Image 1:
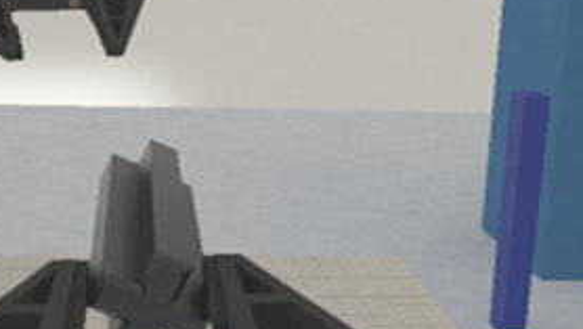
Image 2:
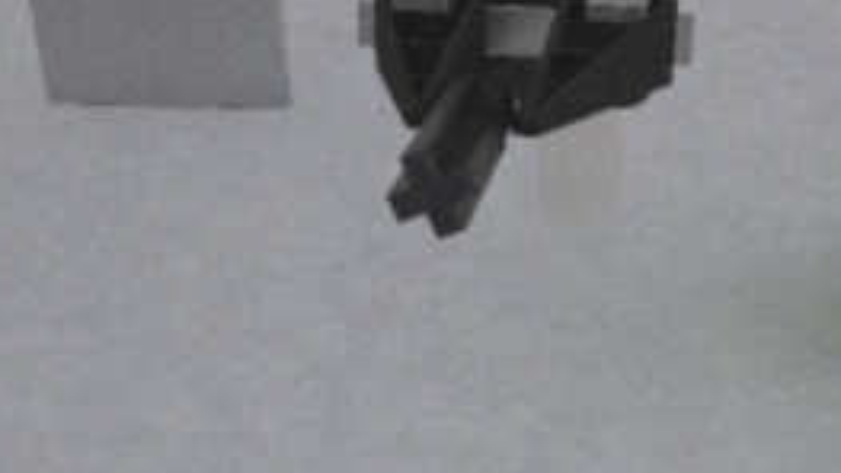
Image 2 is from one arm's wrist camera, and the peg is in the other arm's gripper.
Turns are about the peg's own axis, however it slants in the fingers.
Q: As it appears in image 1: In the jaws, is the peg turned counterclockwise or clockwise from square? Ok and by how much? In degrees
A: clockwise, 25°

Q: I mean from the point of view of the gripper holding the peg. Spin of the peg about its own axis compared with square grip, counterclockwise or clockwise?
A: clockwise

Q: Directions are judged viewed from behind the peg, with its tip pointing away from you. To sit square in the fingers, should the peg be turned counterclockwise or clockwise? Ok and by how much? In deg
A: counterclockwise, 25°
